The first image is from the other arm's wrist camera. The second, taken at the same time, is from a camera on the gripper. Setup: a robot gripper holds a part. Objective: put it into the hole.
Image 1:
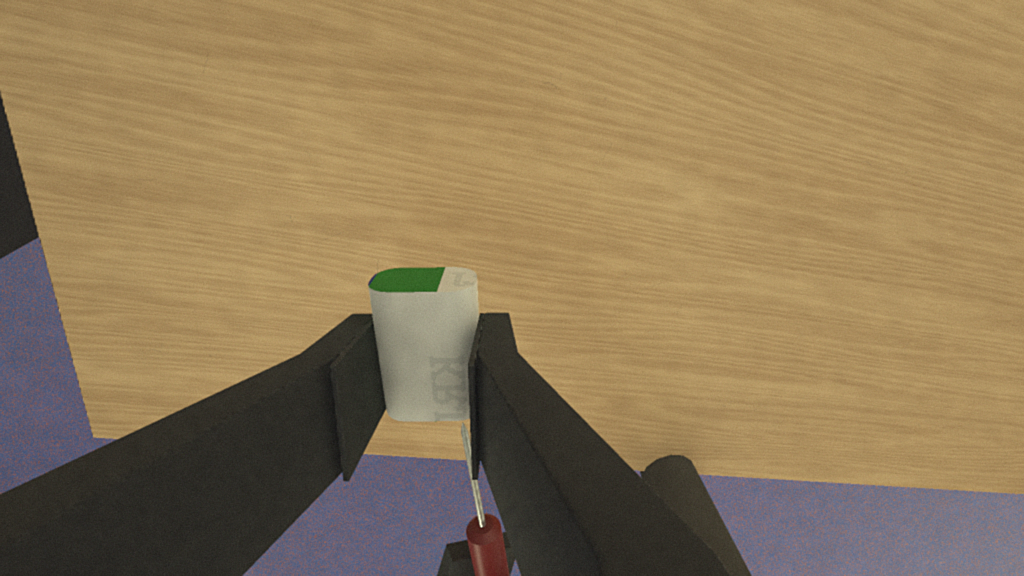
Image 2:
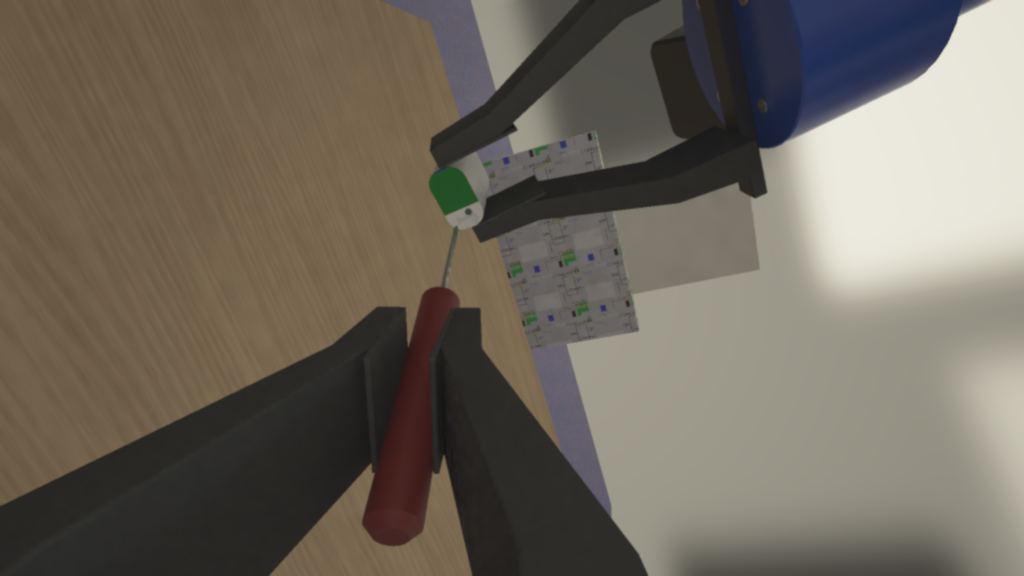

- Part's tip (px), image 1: [462, 422]
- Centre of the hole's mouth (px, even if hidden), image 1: [458, 406]
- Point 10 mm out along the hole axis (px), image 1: [461, 438]
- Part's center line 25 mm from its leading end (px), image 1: [476, 491]
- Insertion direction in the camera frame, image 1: [0.00, -0.91, -0.42]
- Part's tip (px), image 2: [456, 225]
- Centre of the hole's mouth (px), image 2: [468, 212]
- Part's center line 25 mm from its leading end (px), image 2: [447, 268]
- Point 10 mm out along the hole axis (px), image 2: [464, 224]
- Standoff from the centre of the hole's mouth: 7.8 mm
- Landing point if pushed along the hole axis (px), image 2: [459, 216]
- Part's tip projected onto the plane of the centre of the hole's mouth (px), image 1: [461, 397]

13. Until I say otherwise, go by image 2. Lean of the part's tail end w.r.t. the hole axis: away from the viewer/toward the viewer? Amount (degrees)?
Away, 5°

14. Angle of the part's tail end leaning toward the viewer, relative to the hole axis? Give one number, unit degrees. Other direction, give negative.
-5

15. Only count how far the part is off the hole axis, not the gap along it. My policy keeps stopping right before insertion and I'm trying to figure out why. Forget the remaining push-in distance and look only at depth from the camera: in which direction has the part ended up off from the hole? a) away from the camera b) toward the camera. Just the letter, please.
a

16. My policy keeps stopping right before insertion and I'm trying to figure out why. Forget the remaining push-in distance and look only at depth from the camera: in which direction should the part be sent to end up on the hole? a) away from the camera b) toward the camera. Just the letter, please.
b

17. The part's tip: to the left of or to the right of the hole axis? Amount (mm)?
Left, 2.4 mm

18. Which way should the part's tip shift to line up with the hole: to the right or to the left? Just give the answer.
Right
